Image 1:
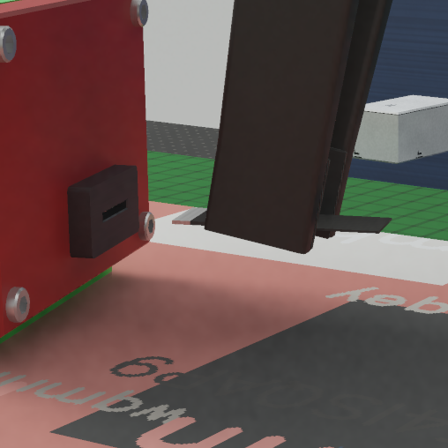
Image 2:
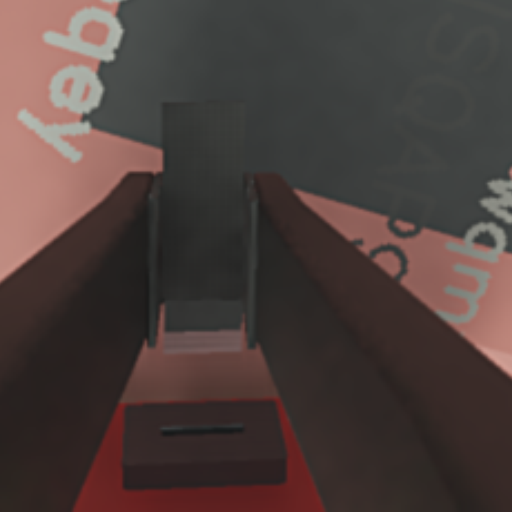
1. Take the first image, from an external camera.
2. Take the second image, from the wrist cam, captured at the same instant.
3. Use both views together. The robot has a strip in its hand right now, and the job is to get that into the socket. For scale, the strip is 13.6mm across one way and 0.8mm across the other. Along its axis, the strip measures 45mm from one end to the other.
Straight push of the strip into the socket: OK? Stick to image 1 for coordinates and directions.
Yes. It's lined up and straight, so push it straight in.
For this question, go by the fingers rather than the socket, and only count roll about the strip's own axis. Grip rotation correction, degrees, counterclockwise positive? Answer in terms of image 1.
-4°
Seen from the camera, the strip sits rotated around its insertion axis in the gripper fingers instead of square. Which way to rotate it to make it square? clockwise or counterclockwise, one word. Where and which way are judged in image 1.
clockwise
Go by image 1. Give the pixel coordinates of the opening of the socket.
[115, 210]
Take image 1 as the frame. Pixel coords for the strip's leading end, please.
[182, 215]
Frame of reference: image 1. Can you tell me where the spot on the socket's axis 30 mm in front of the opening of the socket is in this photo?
[247, 217]
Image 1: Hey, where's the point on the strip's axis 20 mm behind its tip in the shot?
[271, 219]
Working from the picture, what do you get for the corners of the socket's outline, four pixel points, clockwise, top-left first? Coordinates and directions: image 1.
[102, 213], [127, 200], [127, 207], [103, 221]
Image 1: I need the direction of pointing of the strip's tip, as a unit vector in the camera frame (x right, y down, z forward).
[-0.98, -0.05, 0.17]
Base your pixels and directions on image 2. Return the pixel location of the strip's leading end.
[202, 351]
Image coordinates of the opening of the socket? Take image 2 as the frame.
[202, 430]
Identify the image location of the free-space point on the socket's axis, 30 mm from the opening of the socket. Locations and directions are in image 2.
[203, 274]
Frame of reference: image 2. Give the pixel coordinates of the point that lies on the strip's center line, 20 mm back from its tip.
[202, 244]
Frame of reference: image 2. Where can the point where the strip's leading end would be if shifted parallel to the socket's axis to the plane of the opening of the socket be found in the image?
[202, 428]
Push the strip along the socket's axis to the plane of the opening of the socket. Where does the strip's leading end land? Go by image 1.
[115, 212]
